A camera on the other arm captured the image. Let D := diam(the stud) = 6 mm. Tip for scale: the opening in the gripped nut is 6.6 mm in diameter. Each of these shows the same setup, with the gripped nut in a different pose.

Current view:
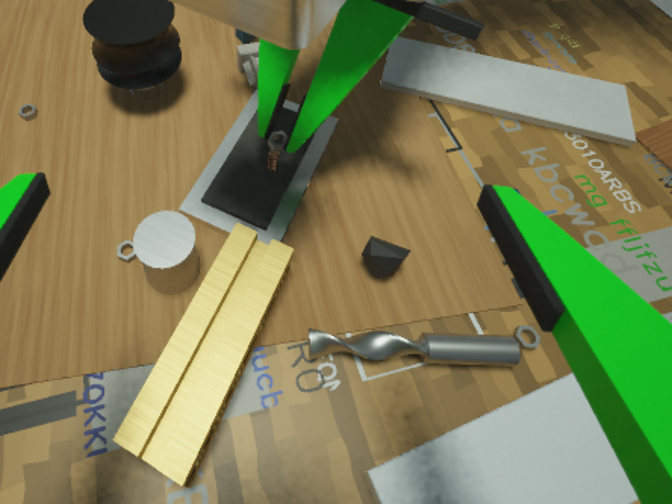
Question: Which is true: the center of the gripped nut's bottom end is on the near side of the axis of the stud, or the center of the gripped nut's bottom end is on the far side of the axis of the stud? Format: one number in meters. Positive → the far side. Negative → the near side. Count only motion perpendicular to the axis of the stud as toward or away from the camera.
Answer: -0.0007

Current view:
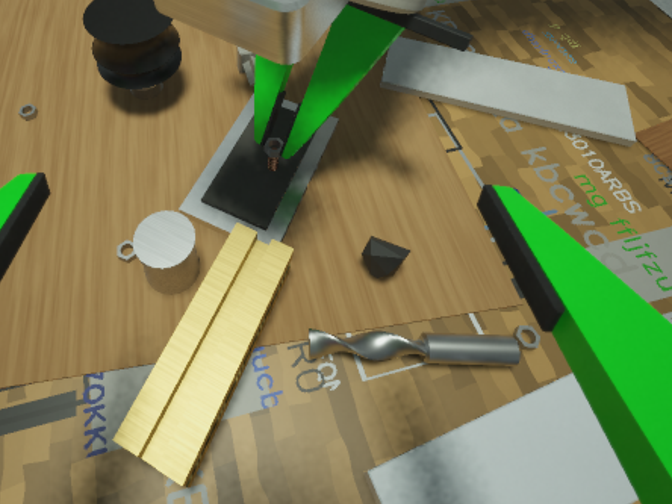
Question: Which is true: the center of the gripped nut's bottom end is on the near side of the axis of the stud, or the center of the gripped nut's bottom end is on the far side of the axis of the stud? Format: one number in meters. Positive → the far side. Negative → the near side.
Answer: 0.0000

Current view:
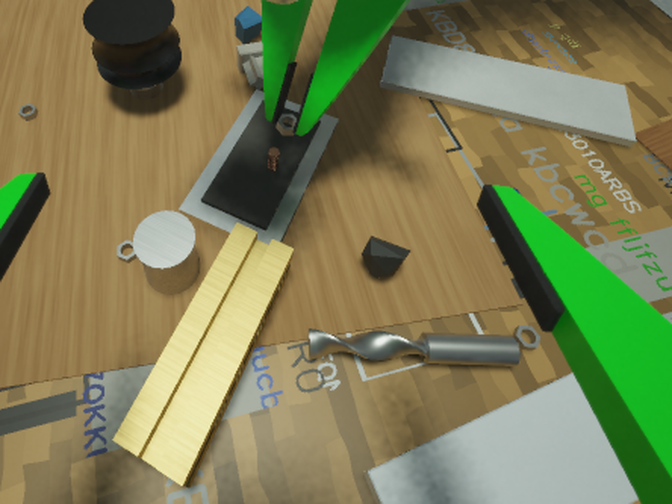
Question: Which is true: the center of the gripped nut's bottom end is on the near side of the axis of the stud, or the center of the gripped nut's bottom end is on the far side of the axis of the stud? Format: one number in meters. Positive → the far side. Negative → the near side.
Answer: -0.0022

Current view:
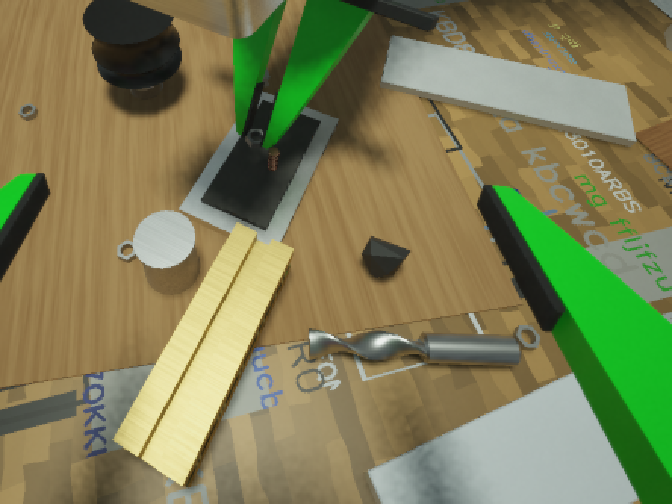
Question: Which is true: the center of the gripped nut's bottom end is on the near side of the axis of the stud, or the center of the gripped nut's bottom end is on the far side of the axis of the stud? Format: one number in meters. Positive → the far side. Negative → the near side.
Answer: 0.0056
